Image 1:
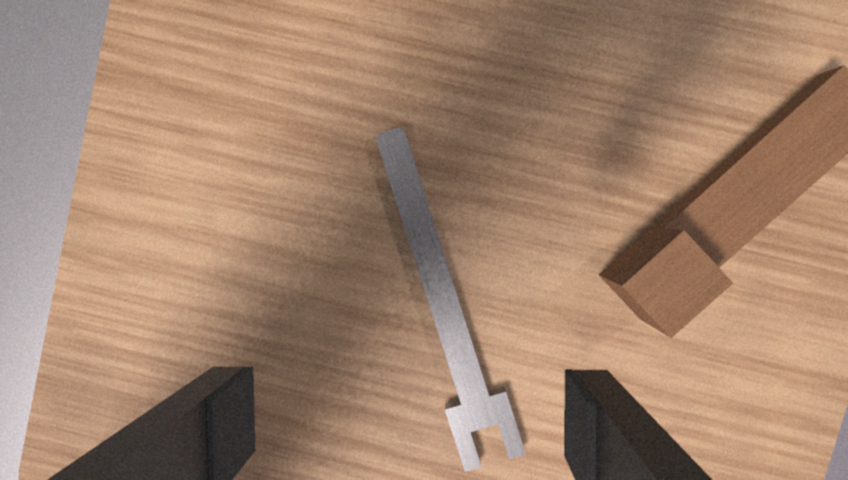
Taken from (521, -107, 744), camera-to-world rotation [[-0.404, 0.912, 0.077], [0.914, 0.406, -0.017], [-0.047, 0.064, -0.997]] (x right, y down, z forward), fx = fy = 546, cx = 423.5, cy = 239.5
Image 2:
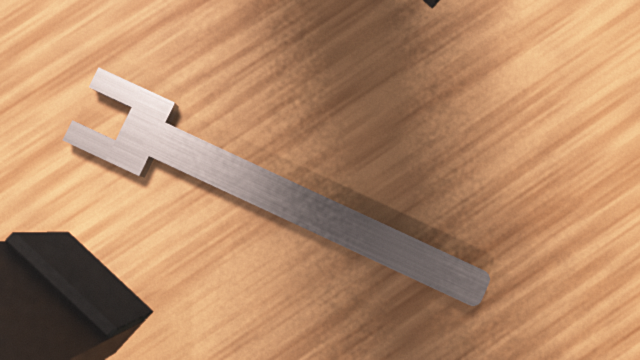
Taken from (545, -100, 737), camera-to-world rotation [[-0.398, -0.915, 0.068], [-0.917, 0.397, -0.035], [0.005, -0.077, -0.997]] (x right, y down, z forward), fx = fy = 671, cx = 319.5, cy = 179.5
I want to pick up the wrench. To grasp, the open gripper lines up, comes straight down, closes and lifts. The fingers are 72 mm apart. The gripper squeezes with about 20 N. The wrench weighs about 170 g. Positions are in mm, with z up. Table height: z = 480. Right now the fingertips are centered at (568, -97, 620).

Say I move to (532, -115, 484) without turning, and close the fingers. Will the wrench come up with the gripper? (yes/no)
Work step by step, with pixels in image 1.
Open fingertips: (350, 220) and (501, 219)
Their height above the table: 4 mm
Way in: clear.
The fingers overlap it by 4 mm from their tips.
Width at the pads: 19 mm
Once gripped, the pads press on it head-on.
Weight: about 170 g
Center of mass: (447, 313), 47 mm horizontally from the middle of where it's gripped
The pads can hold that.
Answer: yes

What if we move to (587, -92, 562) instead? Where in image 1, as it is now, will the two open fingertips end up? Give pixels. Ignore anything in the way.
(306, 400) and (517, 402)
